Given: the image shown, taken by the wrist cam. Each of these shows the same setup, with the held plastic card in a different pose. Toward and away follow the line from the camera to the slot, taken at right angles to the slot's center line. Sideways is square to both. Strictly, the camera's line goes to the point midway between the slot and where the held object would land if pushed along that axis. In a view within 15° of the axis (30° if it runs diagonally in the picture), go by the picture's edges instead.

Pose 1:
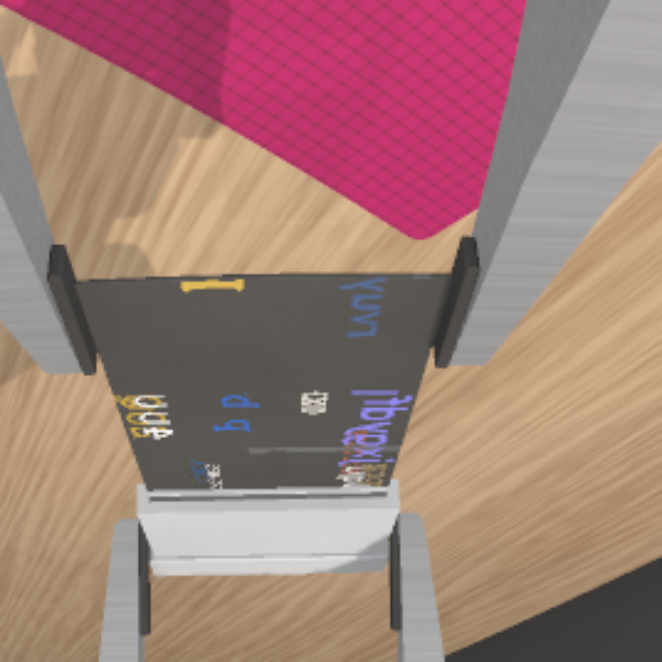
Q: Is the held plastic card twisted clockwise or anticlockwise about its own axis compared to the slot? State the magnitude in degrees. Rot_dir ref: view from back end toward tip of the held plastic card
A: 0.0 deg

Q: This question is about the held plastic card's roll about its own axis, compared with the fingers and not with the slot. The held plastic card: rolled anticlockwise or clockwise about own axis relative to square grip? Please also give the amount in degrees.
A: 0.0 deg

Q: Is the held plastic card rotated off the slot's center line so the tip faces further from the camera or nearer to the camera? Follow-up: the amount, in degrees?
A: 0.0 deg

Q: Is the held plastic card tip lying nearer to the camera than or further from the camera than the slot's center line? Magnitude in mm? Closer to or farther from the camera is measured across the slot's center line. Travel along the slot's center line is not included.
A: 0.0 mm

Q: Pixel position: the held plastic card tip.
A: [267, 487]

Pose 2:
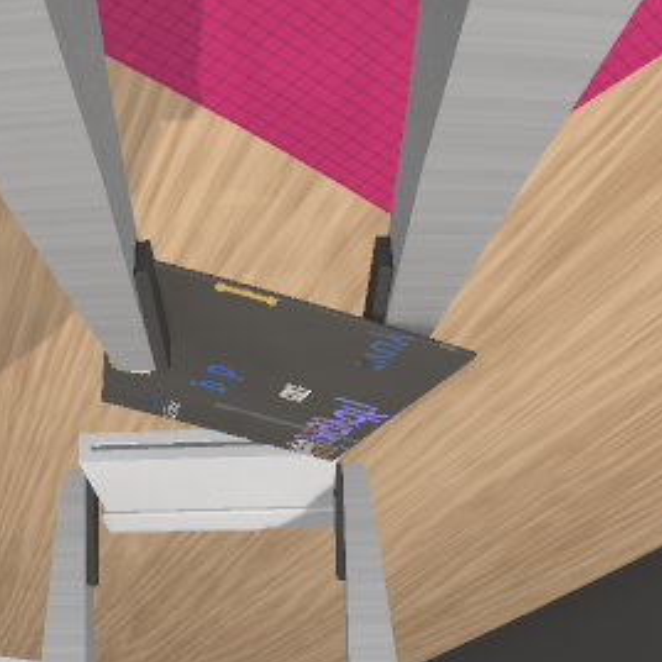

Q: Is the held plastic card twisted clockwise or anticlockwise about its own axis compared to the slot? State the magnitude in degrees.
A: 13.0 deg clockwise

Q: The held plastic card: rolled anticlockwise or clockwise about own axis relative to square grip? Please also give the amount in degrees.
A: 14.0 deg clockwise

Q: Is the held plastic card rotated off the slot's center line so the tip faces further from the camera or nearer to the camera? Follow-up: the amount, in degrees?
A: 13.9 deg further

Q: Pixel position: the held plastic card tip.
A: [218, 429]

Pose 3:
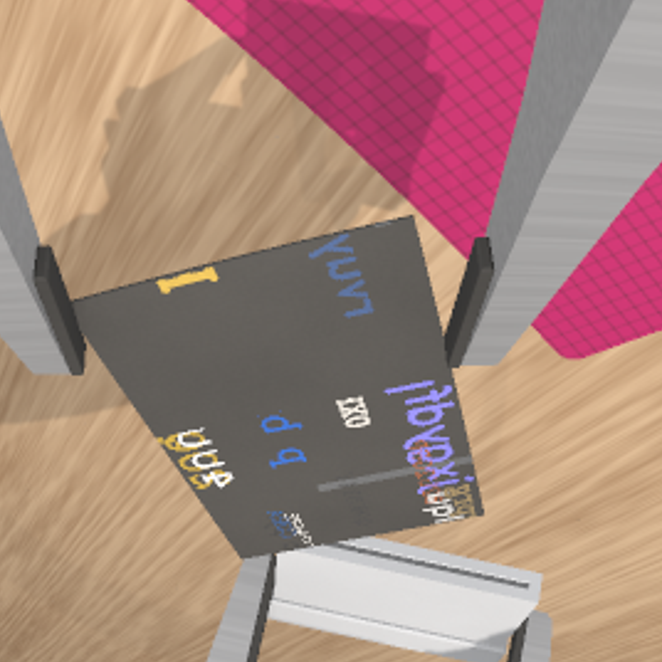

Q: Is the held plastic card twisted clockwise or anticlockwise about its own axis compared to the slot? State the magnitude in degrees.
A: 16.1 deg anticlockwise

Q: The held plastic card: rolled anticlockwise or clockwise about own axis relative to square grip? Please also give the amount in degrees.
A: 1.1 deg anticlockwise

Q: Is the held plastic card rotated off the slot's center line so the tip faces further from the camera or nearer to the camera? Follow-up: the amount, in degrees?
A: 0.0 deg

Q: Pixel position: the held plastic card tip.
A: [360, 536]

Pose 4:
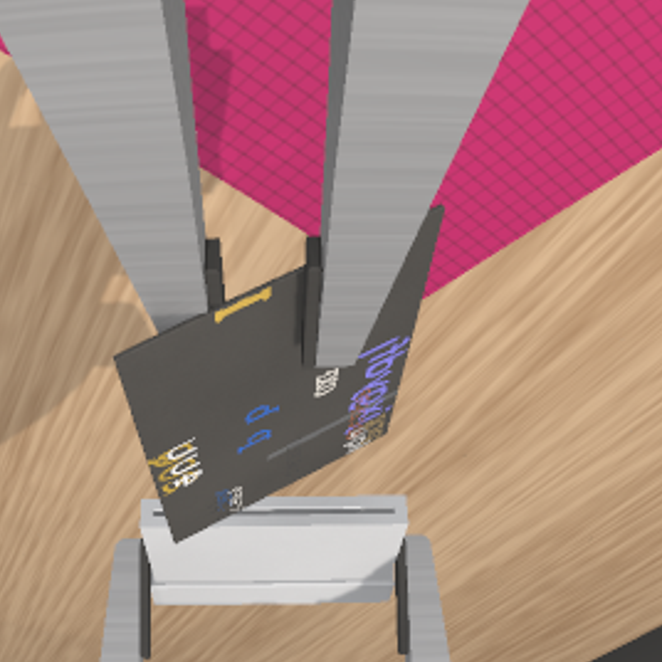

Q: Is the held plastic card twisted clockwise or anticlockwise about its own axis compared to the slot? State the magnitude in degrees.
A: 27.8 deg anticlockwise

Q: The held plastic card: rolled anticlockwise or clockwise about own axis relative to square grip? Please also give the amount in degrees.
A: 27.8 deg anticlockwise

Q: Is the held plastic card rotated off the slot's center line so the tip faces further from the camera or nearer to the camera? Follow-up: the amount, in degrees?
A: 5.5 deg further

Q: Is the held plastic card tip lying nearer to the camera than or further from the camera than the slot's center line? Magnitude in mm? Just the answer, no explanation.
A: 4.3 mm further

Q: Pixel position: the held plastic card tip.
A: [282, 486]

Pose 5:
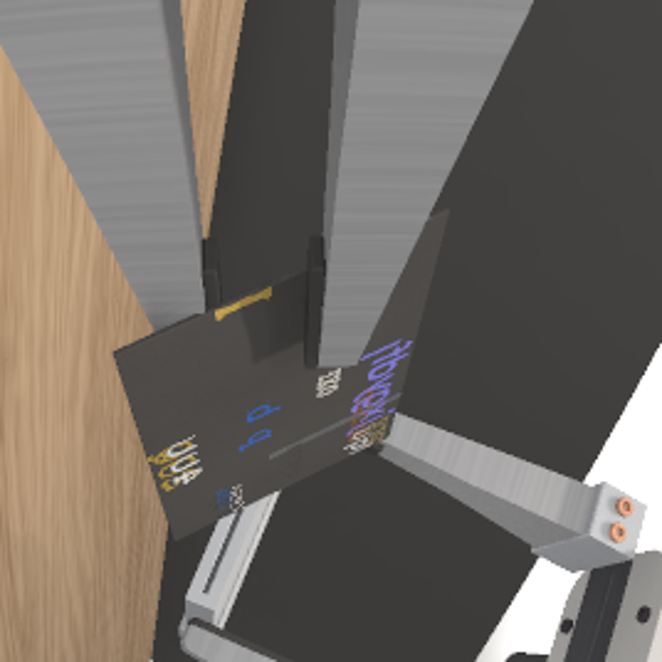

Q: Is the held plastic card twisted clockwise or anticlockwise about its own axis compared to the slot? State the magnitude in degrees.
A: 41.1 deg clockwise

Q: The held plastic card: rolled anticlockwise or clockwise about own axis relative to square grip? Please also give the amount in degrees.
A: 26.3 deg anticlockwise

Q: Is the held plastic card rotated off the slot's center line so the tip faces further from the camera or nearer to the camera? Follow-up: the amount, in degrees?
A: 1.6 deg nearer

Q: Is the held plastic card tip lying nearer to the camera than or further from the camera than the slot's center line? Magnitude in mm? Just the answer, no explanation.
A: 0.9 mm nearer

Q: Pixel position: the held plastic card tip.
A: [283, 486]

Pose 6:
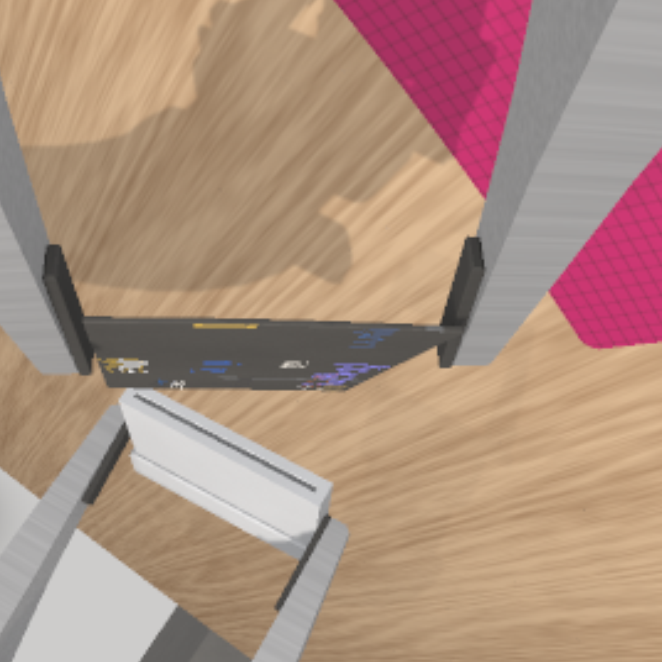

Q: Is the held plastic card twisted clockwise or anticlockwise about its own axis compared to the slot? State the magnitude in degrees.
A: 30.7 deg anticlockwise

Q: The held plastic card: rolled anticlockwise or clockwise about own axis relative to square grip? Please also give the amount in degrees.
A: 1.3 deg clockwise

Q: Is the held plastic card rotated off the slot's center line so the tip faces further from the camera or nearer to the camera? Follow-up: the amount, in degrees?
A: 21.1 deg further

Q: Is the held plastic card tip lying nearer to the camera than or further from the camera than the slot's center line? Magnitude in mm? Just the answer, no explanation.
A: 0.8 mm nearer

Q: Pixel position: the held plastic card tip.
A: [227, 387]

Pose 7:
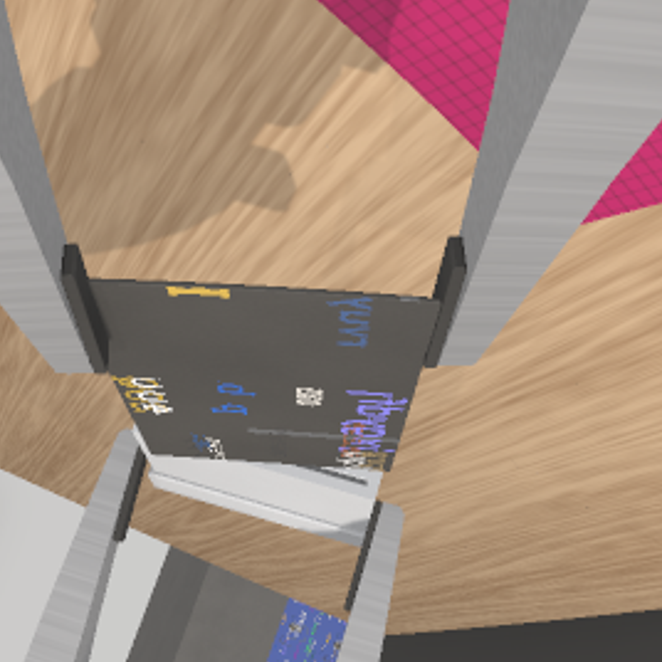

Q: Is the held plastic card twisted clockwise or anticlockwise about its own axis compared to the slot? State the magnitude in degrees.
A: 12.4 deg anticlockwise

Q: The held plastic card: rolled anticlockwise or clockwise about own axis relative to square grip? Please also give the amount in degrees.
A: 5.8 deg clockwise

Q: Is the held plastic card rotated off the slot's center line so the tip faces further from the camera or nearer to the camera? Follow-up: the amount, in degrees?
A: 0.3 deg nearer

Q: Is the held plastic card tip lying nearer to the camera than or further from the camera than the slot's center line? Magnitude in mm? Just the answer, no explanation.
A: 5.9 mm nearer

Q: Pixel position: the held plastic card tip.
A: [270, 461]

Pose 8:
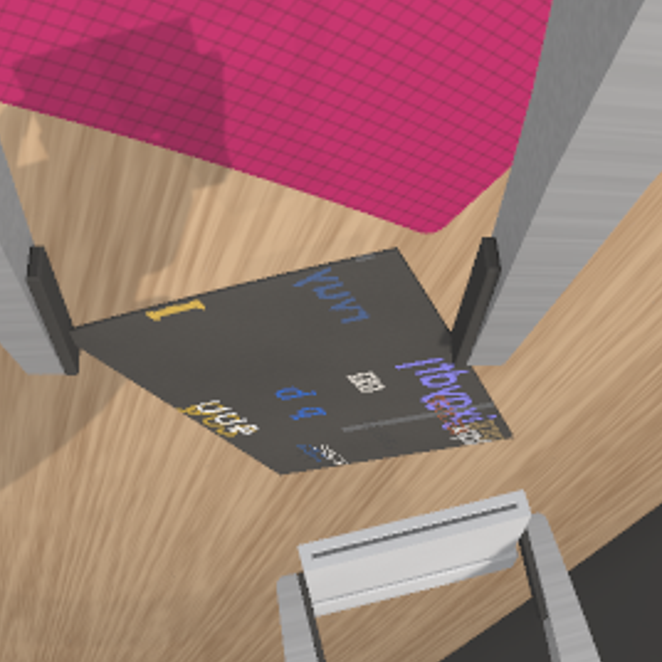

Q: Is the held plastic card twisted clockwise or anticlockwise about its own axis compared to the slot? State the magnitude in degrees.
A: 11.4 deg clockwise

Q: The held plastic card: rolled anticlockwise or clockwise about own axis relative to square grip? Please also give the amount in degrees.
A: 0.9 deg anticlockwise

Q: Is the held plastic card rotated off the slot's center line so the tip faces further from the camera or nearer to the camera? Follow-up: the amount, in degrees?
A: 6.5 deg further

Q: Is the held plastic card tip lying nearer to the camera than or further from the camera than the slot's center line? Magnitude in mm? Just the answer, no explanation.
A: 5.4 mm further

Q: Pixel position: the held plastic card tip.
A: [393, 455]
